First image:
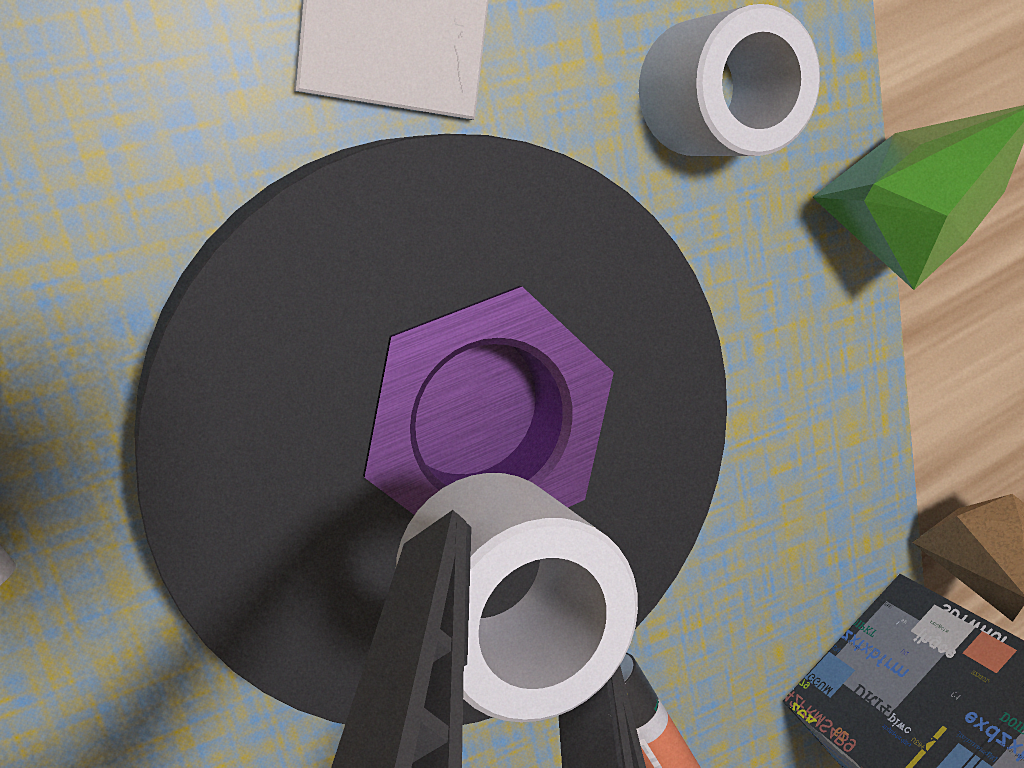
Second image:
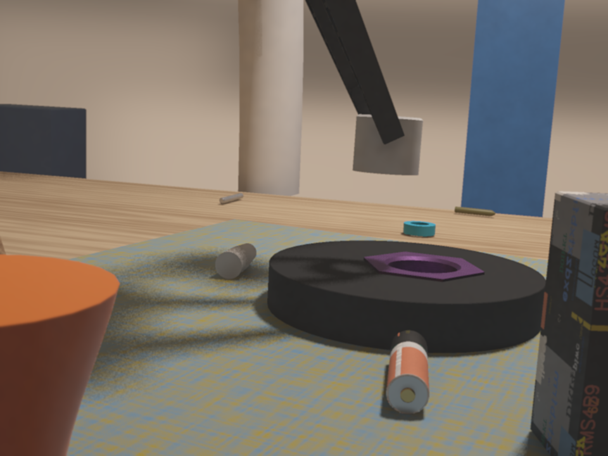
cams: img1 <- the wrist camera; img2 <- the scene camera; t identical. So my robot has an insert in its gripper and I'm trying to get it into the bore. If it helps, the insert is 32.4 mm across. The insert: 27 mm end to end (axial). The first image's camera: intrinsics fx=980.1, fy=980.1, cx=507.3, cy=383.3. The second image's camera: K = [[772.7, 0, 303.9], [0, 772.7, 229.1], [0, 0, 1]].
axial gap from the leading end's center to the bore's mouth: 45 mm
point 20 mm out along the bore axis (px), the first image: [527, 447]
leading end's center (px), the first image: [485, 562]
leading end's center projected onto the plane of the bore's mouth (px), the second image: [379, 261]
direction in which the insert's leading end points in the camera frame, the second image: [-0.06, 0.99, 0.13]
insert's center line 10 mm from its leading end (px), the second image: [386, 152]
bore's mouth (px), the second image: [422, 264]
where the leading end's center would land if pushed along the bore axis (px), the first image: [416, 484]
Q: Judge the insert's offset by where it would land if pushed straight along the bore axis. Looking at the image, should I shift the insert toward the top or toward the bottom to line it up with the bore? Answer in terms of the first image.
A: Shift it toward the top of the image.
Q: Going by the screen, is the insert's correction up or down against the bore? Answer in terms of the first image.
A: The correction is up on the screen.
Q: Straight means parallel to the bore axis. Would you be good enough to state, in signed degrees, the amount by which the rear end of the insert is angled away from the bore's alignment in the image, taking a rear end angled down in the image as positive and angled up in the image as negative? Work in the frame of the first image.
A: -2°
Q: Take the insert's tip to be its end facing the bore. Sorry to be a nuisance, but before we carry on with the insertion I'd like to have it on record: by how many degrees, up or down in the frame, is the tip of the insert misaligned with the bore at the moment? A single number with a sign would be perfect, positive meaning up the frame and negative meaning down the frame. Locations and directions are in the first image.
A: -2°
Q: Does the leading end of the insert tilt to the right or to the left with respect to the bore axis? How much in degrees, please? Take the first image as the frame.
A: right, 1 deg
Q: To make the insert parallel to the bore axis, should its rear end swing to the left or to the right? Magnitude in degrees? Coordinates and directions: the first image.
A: right, 1 deg
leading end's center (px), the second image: [385, 172]
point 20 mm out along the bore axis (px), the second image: [425, 224]
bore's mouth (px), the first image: [493, 423]
